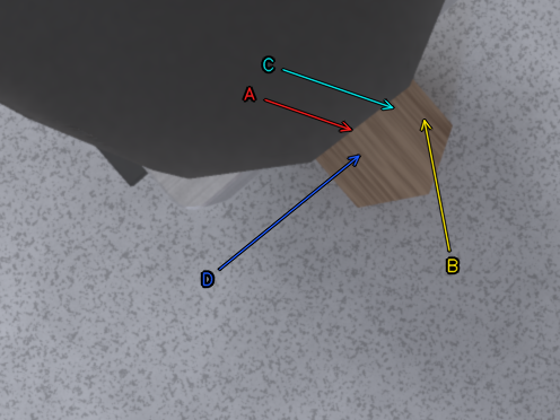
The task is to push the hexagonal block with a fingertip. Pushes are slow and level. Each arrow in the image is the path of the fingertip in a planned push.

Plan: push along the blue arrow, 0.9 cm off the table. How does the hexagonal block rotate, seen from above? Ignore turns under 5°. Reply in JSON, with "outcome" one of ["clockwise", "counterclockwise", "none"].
{"outcome": "none"}
